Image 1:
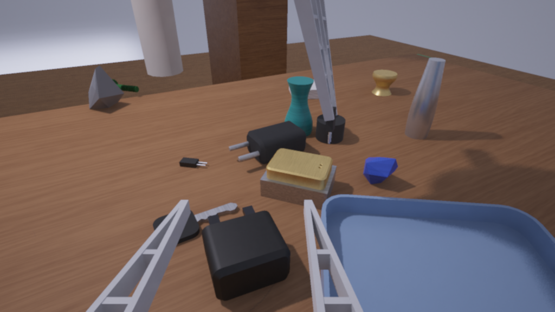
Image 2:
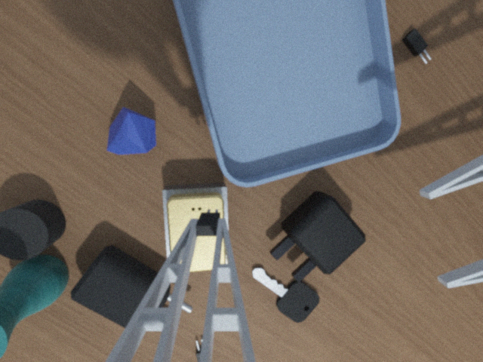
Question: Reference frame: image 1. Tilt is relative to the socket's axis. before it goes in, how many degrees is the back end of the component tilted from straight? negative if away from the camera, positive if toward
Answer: -10°

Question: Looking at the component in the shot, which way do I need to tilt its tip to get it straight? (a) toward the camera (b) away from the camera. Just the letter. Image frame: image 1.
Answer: b

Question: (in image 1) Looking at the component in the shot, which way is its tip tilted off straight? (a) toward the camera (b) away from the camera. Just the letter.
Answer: a

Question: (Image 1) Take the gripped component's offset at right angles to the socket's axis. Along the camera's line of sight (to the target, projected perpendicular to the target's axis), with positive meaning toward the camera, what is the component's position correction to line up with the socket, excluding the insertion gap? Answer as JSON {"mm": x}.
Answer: {"mm": -8.4}

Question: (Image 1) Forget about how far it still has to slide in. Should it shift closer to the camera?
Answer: No

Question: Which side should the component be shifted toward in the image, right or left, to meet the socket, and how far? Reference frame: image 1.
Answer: Left, 4.4 mm

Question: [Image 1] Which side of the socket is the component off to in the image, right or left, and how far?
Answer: Right, 4.4 mm
